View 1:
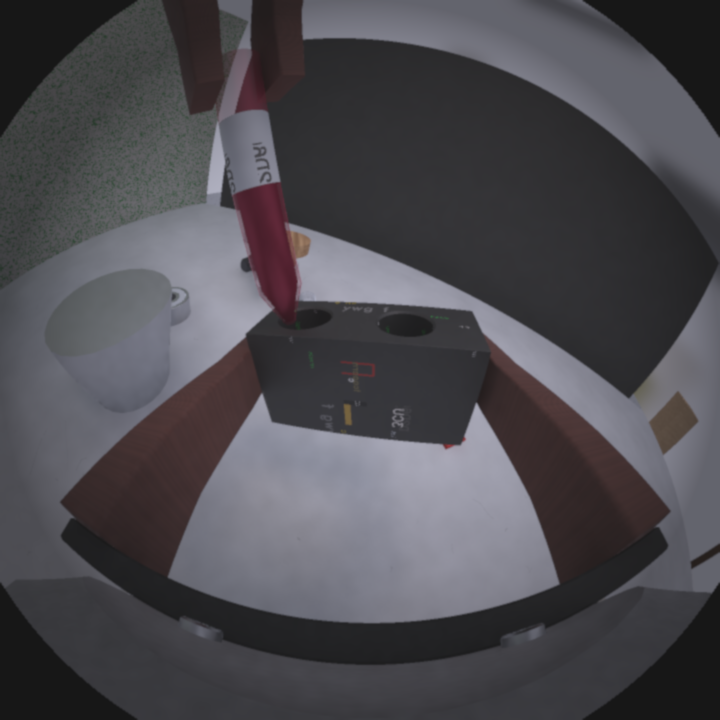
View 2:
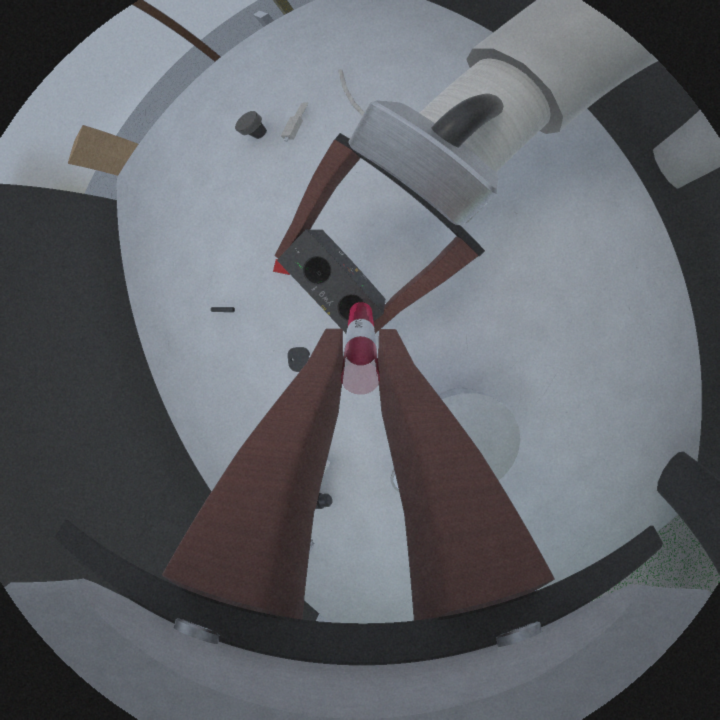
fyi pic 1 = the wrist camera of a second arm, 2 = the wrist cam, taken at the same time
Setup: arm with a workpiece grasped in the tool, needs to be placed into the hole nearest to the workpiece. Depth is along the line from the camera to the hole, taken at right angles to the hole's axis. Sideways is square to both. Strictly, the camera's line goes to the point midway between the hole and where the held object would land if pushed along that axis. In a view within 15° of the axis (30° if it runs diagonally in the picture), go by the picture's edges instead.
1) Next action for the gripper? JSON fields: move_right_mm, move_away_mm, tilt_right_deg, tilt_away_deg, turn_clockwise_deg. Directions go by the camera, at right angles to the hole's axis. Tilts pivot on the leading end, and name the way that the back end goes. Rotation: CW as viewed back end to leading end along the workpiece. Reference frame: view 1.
{"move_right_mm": 5.1, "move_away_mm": 3.1, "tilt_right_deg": 7, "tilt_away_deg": 2, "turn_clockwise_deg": 0}
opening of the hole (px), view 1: (305, 316)
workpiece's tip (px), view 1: (290, 322)
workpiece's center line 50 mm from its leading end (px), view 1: (250, 160)
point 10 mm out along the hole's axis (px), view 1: (301, 287)
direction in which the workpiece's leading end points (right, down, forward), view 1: [0.12, 0.79, 0.60]
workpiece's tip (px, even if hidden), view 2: (361, 307)
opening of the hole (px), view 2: (351, 308)
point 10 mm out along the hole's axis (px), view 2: (349, 313)
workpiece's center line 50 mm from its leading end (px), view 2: (360, 338)
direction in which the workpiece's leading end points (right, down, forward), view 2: [0.01, -0.47, 0.88]
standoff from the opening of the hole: 0.03 cm
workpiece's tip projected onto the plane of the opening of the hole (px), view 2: (361, 307)
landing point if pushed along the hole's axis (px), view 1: (290, 323)
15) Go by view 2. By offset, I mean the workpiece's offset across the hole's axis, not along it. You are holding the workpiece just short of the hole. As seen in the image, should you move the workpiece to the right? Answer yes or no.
No
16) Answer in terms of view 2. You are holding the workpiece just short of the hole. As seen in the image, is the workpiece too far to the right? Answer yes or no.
Yes
